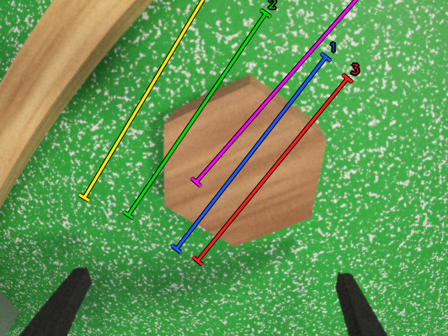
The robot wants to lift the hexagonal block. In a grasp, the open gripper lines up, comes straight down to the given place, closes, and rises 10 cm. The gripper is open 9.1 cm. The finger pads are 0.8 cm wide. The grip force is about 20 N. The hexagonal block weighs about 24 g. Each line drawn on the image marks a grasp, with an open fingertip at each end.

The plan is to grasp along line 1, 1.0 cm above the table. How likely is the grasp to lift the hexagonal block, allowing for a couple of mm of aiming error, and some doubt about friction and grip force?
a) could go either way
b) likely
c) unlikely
b
